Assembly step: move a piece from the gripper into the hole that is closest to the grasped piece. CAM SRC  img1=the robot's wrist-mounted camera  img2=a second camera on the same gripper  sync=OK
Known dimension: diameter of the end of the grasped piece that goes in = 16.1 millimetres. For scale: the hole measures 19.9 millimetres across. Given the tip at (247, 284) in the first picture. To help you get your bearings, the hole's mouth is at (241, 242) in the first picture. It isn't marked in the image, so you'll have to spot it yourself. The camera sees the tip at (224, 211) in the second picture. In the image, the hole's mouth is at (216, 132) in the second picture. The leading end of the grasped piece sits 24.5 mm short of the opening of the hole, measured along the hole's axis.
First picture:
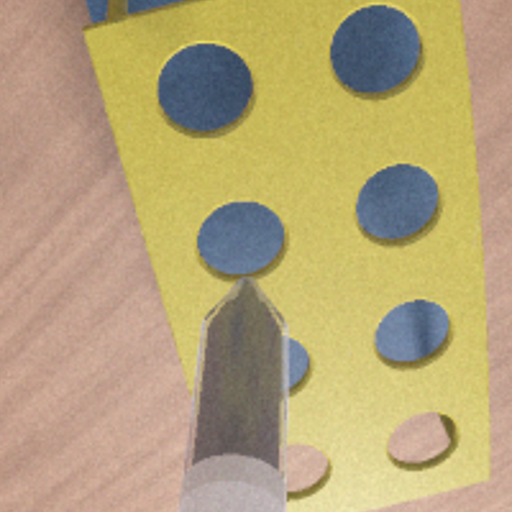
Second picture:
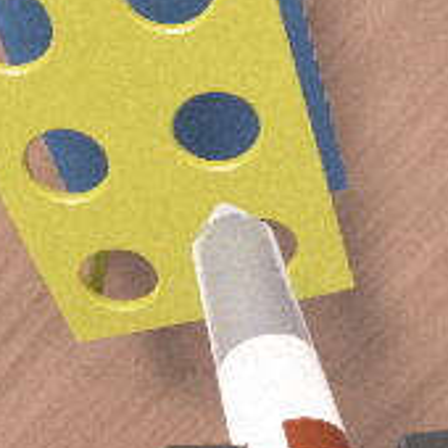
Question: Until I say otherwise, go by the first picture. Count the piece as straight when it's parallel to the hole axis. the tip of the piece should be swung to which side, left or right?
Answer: left

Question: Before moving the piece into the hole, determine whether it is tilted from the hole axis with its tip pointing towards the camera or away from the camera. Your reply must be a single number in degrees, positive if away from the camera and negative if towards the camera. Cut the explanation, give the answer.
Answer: -5

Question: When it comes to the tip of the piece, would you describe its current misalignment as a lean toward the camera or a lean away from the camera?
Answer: Toward

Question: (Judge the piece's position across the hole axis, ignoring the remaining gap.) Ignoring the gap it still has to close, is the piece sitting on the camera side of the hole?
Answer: Yes
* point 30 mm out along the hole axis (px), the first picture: (259, 315)
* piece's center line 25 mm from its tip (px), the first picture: (242, 371)
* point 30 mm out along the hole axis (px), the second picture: (214, 214)
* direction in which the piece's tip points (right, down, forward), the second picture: [-0.20, -0.41, 0.89]
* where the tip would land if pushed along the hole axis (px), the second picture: (225, 145)
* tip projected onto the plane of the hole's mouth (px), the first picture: (234, 227)
